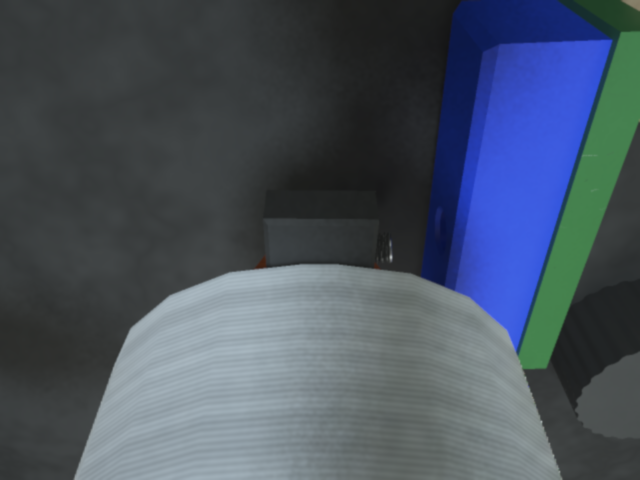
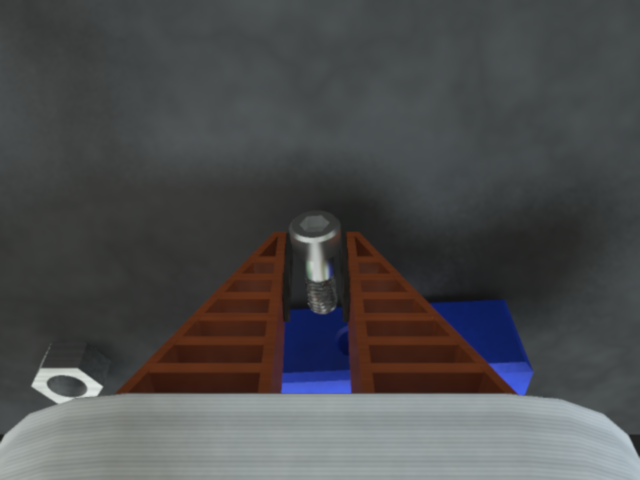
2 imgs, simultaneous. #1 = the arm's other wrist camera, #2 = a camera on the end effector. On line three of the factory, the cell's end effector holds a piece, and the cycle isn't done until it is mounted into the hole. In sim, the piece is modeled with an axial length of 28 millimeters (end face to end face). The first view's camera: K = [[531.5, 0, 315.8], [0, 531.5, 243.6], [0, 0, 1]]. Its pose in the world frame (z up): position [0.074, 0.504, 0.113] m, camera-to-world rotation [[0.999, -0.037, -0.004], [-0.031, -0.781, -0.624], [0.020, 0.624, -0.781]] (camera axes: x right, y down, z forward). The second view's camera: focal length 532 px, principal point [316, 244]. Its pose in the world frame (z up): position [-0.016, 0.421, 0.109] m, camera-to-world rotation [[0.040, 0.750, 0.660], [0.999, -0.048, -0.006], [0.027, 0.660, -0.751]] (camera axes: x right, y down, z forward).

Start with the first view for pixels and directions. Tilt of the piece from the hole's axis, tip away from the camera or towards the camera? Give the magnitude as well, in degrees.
3° towards
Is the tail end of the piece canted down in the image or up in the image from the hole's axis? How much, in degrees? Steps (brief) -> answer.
Tip at [390, 247]
10 mm back along its center line: [350, 249]
If it were straight, that would be at [350, 248]
The difference has a component of 0.6 px down in the image
At about 4.02 px/mm, that's 0.6 / 4.02 = 0.1 mm
Its tail end leans asin(0.1 / 10) = 1° that way, so its tip points up in the image
So: 1° down
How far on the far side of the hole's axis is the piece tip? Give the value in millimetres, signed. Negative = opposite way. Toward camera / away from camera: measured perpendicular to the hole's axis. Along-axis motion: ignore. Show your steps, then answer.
The first view: tip at [390, 247], hole at [440, 231]
The second view: tip at [323, 303], hole at [355, 340]
Let g be the gap along the axis, d the offset away from the first view's camera, and s the offset downward in the first view
s ≈ 3.5 mm
In the first view it looks 12.1 mm out along the axis: 0.97 g + 0.22 d = 12.1
In the second view it looks -8.8 mm across the axis (right is positive): -0.69 d - 0.72 s = -8.8
Solving: g = 10.4 mm, d = 9.1 mm
So: 9.1
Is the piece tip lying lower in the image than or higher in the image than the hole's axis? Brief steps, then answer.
Tip at [390, 247], hole at [440, 231]
Gap along the axis ≈ 10.3 mm
Pushed straight in, it lands at [432, 245]
Its miss has a component of 14.4 px down in the image
Scale that way ≈ 4.18 px/mm
Offset = 14.4 / 4.18 = 3.4 mm
So: Lower
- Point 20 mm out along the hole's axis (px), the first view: [353, 234]
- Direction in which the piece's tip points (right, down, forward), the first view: [1.00, -0.05, -0.06]
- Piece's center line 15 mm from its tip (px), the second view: [318, 262]
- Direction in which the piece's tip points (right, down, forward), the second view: [0.09, 0.77, 0.63]
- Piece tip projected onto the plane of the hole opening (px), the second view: [324, 328]
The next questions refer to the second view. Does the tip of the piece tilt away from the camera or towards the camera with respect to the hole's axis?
Towards
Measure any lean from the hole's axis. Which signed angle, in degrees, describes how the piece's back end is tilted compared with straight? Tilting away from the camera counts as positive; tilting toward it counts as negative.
+2°
